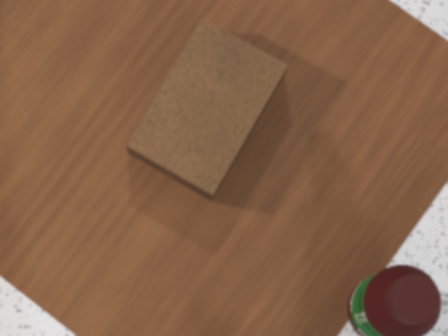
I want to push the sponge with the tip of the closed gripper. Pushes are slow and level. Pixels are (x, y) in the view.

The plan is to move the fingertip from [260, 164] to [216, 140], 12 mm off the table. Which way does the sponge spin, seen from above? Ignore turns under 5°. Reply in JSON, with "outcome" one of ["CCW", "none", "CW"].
{"outcome": "CW"}
